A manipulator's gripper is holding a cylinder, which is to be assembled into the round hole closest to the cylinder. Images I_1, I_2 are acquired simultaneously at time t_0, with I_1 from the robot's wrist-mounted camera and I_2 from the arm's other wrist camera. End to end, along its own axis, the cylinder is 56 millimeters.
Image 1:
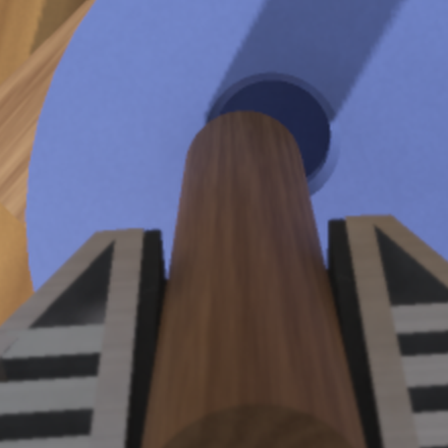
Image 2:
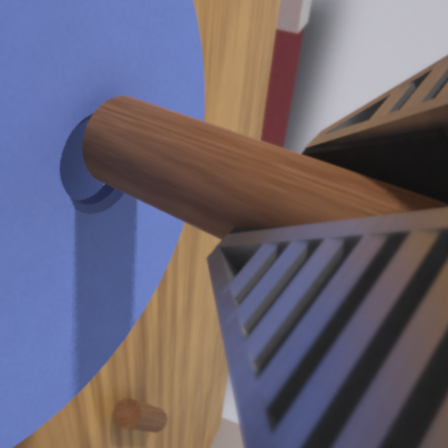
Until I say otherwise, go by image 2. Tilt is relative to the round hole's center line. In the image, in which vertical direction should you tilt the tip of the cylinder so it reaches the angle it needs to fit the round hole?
Down

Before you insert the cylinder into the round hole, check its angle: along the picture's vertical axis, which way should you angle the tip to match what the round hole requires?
Down

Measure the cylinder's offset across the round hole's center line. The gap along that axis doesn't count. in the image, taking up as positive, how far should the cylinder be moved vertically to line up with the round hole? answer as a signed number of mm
-4.0 mm

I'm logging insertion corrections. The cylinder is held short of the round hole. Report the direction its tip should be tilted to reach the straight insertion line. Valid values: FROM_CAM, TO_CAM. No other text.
TO_CAM
